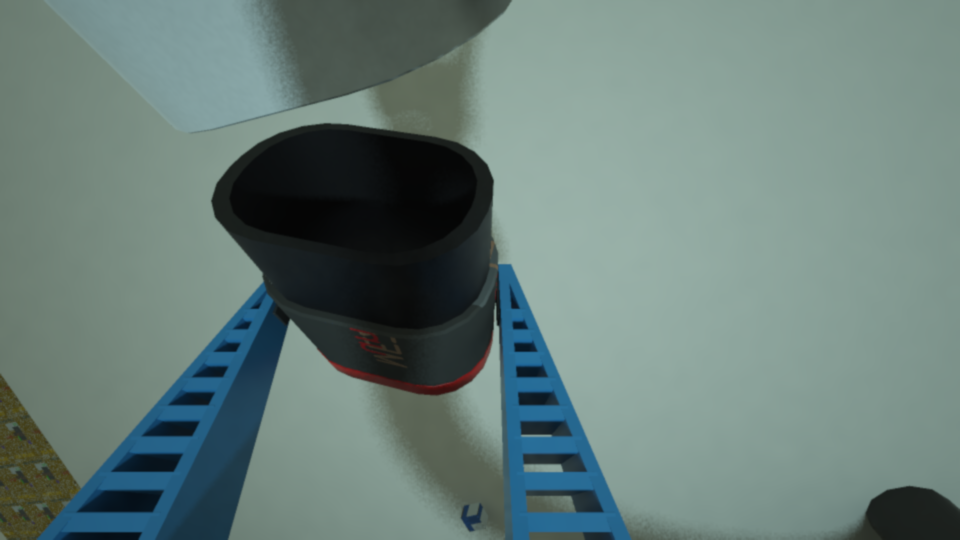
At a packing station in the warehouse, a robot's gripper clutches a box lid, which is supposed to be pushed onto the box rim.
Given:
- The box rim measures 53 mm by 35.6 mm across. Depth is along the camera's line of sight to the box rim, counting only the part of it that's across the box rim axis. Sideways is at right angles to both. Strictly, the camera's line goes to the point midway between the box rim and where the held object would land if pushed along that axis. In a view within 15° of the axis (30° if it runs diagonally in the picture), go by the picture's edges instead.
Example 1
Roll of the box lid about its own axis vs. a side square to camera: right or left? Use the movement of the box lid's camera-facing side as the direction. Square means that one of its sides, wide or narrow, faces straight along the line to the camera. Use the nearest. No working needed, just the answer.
left
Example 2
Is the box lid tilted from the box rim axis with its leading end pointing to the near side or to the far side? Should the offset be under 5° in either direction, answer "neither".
near side
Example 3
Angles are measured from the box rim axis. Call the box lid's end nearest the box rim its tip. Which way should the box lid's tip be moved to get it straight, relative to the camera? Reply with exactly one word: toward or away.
away
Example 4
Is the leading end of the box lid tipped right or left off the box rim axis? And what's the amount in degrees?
right, 14°
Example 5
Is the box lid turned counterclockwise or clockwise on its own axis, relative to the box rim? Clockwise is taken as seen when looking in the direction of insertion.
counterclockwise
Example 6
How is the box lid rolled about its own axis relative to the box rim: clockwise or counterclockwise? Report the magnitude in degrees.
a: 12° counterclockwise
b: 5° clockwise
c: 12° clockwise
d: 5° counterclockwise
d
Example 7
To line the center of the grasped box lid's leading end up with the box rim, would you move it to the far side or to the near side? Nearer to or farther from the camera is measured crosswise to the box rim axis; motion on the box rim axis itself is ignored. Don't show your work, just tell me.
near side
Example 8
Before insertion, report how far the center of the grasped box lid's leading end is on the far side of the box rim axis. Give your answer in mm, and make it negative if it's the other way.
5
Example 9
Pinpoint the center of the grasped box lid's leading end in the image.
[338, 48]
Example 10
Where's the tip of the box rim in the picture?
[355, 181]
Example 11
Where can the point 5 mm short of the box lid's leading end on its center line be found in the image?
[317, 10]
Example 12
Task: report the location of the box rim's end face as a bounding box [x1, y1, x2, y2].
[211, 123, 493, 263]
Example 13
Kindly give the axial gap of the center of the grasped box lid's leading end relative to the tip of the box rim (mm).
21 mm
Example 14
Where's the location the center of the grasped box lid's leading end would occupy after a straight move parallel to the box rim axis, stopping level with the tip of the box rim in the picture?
[371, 162]
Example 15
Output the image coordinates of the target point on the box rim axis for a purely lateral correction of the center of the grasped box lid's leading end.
[314, 66]
